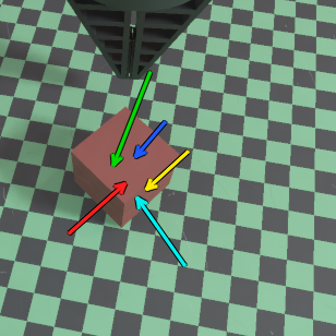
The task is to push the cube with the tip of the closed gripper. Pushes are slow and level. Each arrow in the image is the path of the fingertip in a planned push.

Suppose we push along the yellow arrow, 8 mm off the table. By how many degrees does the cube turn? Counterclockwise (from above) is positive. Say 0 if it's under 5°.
-45
